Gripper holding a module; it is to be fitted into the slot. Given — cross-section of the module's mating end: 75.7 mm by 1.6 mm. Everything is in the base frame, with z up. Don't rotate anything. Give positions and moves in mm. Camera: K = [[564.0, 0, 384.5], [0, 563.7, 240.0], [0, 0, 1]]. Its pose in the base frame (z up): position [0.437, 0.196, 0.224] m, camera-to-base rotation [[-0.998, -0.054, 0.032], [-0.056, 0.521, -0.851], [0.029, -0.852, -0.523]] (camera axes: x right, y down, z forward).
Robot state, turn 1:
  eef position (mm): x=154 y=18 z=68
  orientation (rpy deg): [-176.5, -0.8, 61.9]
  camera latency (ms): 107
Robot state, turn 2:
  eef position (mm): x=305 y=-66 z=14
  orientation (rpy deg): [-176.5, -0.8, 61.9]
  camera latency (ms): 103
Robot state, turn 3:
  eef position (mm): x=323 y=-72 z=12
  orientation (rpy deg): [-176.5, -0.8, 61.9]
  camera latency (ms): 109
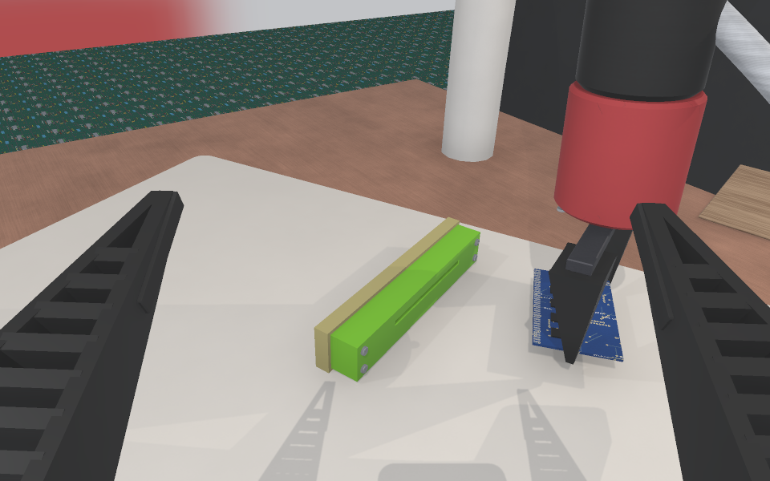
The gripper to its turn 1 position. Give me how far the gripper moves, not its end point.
x=-169 y=90 z=56
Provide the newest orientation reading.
[-176.5, -0.8, 61.9]
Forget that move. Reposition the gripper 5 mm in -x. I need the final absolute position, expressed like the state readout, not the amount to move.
x=318 y=-72 z=12
